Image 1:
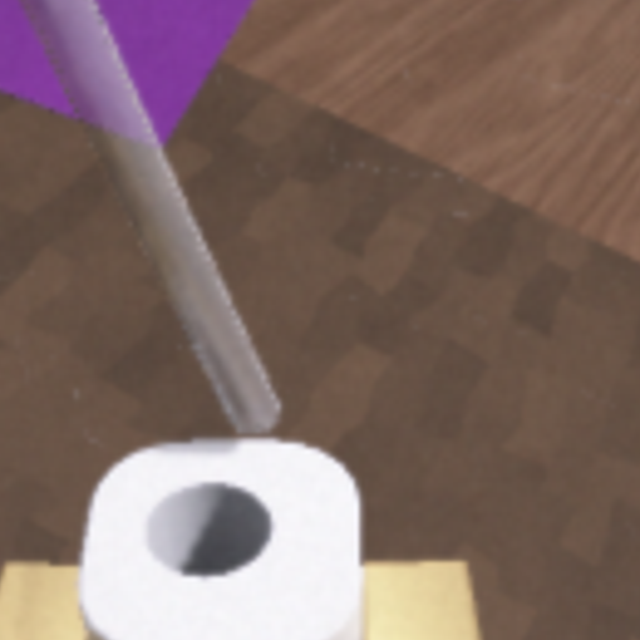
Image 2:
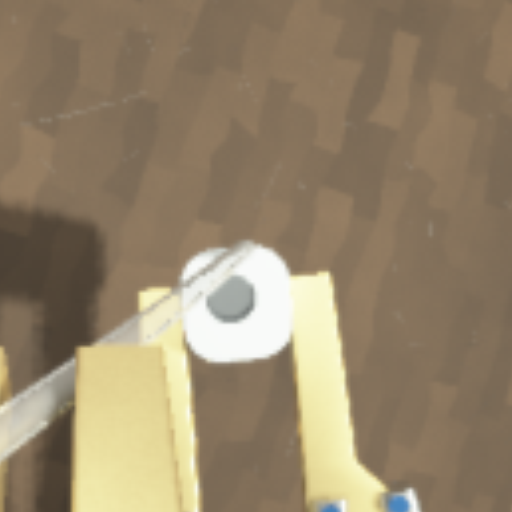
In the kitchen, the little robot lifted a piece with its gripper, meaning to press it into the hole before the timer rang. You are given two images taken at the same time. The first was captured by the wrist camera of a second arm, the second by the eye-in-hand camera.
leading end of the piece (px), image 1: (255, 413)
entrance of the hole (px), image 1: (208, 528)
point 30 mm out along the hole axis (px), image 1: (172, 238)
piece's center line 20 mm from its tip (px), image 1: (179, 257)
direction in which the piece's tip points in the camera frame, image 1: [0.26, 0.74, 0.63]
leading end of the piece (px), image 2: (245, 249)
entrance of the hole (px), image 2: (230, 298)
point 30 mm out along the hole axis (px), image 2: (232, 304)
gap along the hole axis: 4 mm
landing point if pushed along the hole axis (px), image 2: (244, 250)
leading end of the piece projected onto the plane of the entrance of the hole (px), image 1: (258, 444)

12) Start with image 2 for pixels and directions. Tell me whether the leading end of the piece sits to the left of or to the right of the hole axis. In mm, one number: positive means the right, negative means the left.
3

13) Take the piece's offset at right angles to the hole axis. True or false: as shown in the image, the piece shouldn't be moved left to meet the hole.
False

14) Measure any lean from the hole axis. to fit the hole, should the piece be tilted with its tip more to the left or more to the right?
left

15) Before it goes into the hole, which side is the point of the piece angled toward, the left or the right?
It's angled toward the right.

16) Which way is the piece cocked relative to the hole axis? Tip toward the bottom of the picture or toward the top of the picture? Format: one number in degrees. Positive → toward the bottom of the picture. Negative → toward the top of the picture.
-9

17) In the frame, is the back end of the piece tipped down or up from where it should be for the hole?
down

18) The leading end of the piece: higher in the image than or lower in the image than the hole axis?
higher

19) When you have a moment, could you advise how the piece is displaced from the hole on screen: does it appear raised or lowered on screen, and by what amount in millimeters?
Raised, 10 mm
